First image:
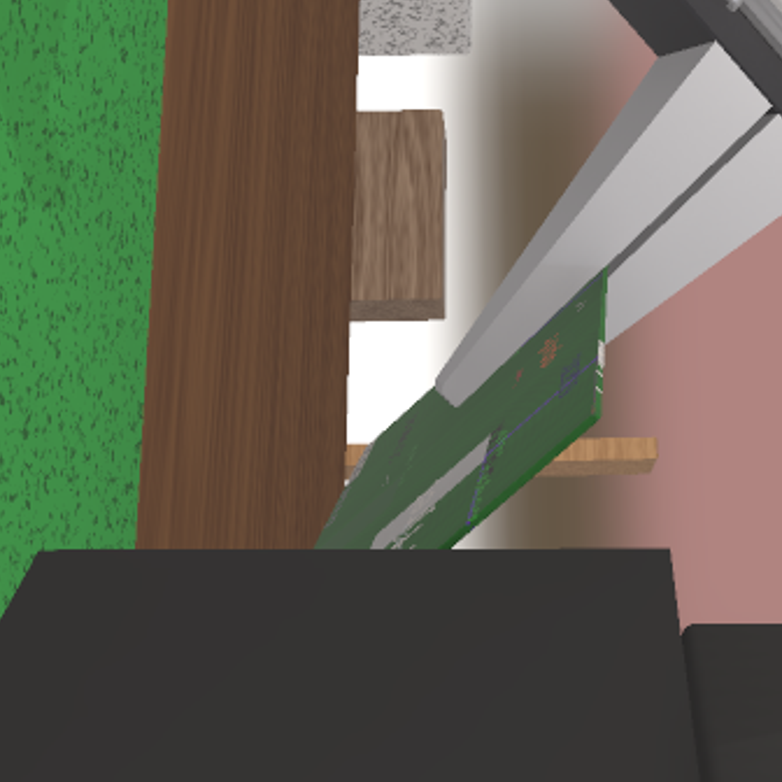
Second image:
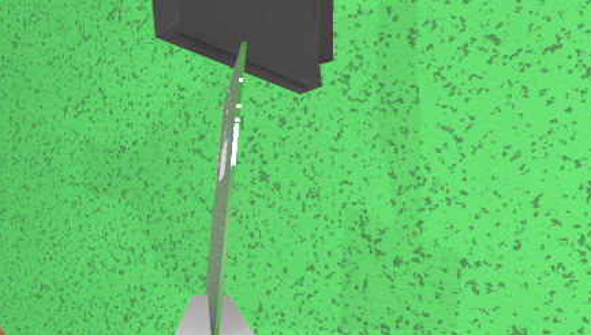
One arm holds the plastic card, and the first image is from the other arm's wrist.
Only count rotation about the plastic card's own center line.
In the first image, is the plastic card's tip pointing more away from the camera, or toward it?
toward

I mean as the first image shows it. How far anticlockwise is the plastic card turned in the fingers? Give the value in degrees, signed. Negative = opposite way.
+1
